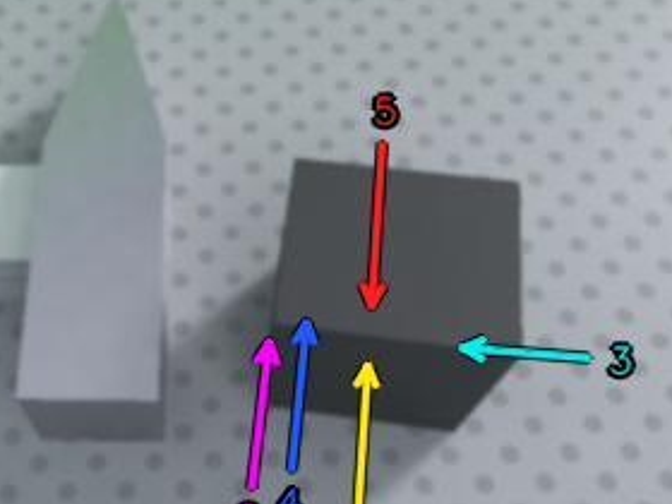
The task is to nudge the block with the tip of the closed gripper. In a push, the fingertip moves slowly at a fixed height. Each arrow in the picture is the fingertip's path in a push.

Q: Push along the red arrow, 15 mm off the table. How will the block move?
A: It slides along with almost no turn.

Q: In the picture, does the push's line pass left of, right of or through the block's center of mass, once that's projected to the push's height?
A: Through it

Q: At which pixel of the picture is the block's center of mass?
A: (379, 303)

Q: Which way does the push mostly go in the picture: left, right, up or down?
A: down

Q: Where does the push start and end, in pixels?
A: From (382, 144) to (371, 305)
